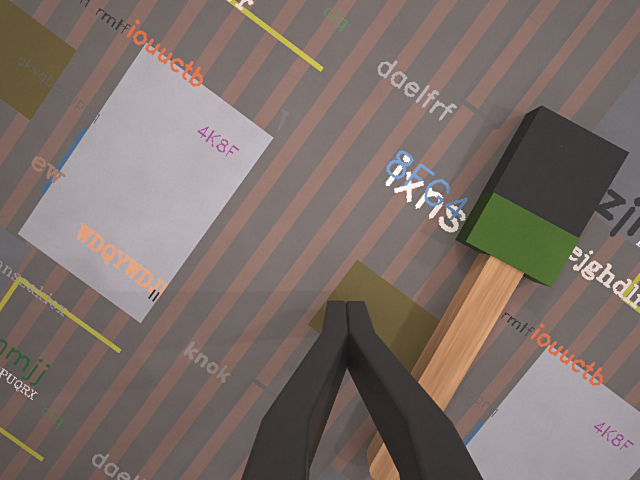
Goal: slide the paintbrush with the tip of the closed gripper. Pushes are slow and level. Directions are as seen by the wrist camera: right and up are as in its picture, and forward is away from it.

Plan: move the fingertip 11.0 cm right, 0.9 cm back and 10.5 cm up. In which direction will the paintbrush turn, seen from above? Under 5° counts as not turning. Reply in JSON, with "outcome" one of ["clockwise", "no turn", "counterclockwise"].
{"outcome": "clockwise"}

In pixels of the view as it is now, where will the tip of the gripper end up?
[578, 102]

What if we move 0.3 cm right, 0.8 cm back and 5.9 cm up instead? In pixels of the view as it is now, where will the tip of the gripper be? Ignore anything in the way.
[353, 200]

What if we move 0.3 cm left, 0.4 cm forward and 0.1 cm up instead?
[339, 316]
